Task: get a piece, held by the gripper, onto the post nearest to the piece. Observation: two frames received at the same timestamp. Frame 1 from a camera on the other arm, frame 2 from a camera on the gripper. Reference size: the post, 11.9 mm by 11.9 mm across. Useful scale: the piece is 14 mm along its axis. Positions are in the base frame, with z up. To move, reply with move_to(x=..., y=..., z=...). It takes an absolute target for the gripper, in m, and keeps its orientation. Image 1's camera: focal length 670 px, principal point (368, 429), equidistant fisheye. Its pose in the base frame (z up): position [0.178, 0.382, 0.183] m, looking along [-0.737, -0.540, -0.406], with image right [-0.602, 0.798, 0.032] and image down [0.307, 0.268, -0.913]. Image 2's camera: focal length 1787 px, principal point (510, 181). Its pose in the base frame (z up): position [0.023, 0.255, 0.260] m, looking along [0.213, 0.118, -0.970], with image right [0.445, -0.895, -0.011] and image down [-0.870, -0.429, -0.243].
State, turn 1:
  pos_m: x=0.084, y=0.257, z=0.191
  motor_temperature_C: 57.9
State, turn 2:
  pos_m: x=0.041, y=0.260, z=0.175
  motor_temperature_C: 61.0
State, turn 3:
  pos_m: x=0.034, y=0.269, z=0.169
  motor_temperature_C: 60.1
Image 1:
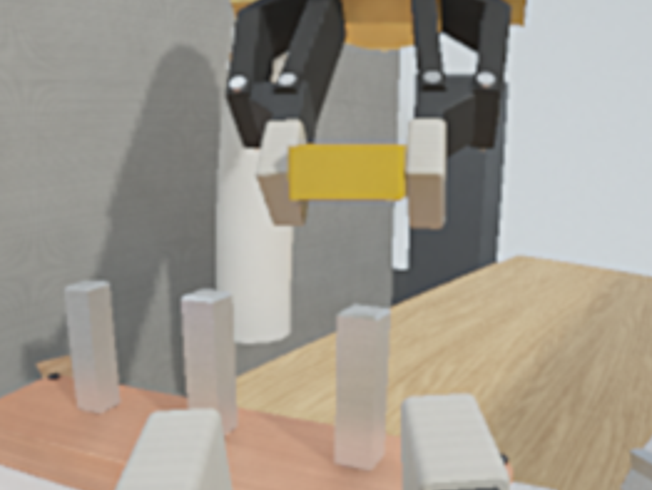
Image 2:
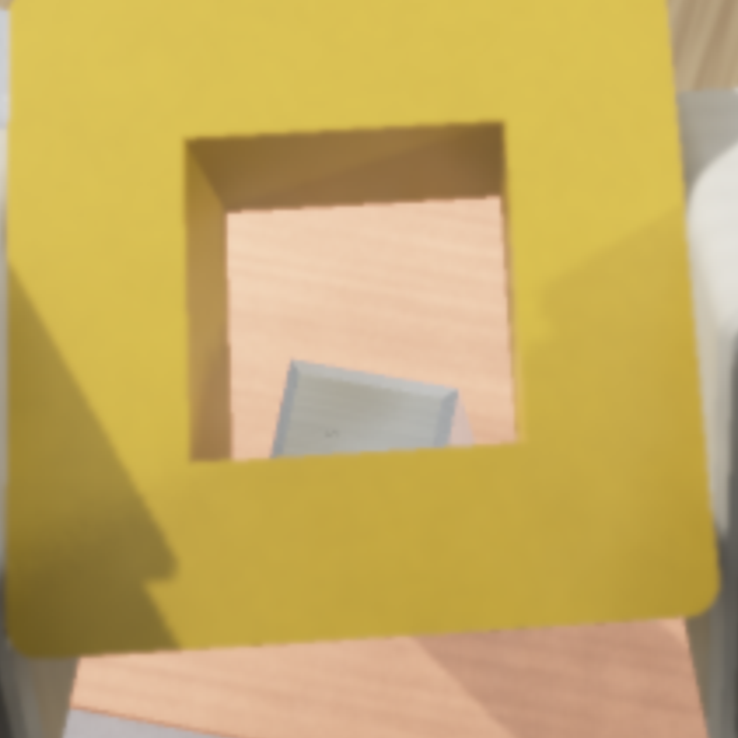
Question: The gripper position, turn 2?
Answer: x=0.041, y=0.260, z=0.175

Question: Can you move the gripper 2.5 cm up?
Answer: move_to(x=0.034, y=0.269, z=0.194)
